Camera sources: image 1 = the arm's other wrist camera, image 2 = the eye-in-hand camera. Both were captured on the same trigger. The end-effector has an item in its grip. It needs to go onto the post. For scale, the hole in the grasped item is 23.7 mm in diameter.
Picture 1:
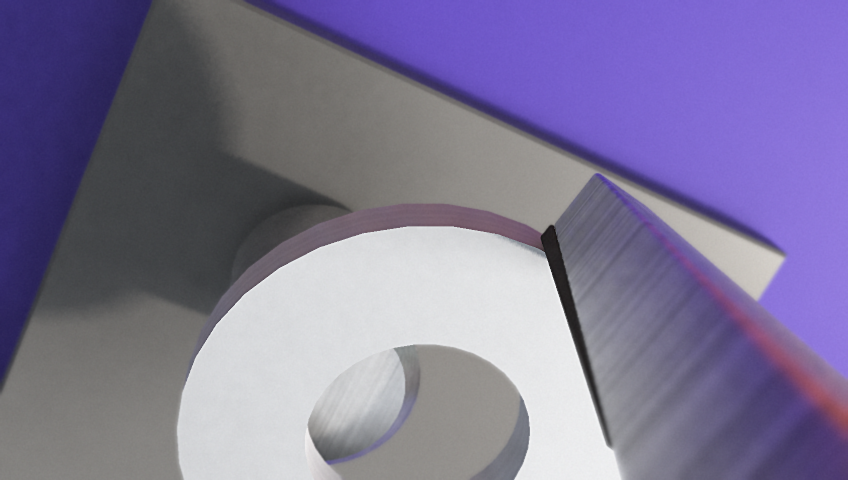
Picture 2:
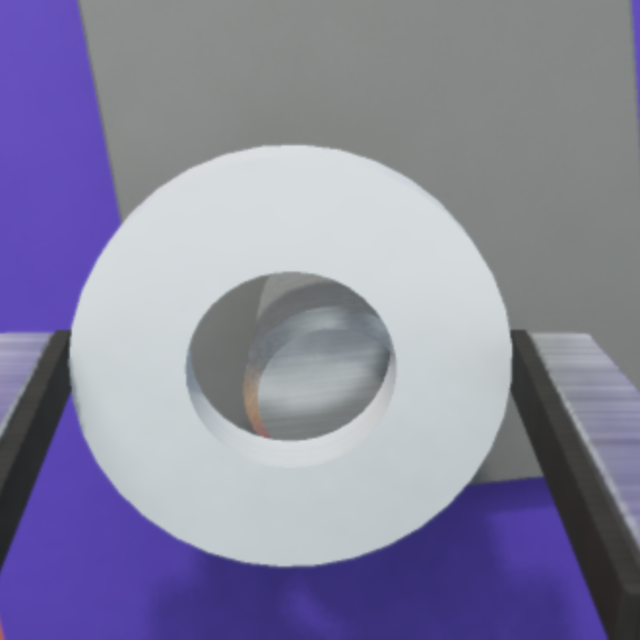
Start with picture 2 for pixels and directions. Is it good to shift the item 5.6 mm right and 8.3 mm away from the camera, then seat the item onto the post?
No. Swing the item's back end 3.1° left, pivoting on its leading end. Then make that move, and slide it straight on.
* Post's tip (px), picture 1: (321,390)
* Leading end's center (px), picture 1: (413,409)
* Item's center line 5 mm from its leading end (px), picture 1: (417,436)
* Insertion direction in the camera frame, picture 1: [-0.13, -0.38, 0.92]
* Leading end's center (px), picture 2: (290,350)
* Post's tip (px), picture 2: (334,399)
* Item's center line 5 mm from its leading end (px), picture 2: (291,368)
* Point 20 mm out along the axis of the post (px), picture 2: (334,489)
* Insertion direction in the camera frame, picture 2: [0.04, -0.23, 0.97]
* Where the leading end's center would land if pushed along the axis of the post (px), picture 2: (292,335)
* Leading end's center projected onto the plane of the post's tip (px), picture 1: (409,388)
